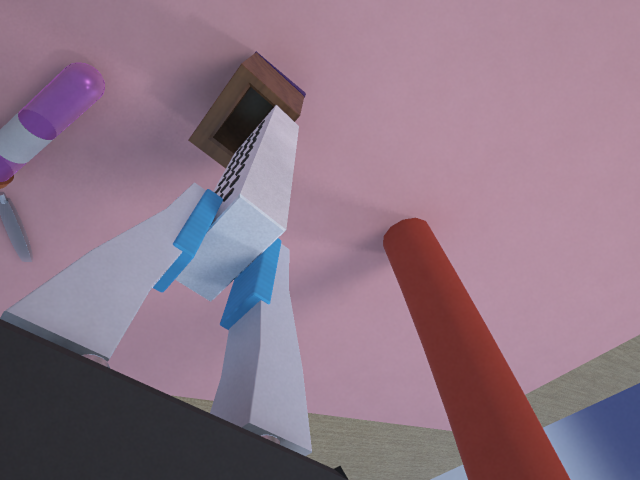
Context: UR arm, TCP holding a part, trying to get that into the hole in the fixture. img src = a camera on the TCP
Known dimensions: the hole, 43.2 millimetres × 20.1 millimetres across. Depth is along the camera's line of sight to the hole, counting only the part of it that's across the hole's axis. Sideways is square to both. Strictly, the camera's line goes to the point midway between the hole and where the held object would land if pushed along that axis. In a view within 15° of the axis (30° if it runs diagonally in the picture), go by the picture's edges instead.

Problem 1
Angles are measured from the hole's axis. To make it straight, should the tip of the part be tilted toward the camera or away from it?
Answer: The tip should be tilted 2.6° toward the camera.
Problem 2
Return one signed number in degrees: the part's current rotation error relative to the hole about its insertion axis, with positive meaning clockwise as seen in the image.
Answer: 2.2
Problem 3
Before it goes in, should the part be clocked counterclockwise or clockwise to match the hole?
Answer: counterclockwise
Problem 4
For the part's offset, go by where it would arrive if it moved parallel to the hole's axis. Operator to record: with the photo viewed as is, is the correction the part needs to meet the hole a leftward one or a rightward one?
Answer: Leftward
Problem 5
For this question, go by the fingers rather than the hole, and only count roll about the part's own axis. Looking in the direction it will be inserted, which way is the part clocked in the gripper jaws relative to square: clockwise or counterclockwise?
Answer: Clockwise
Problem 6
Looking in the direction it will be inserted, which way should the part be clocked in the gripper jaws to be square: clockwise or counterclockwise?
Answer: Counterclockwise
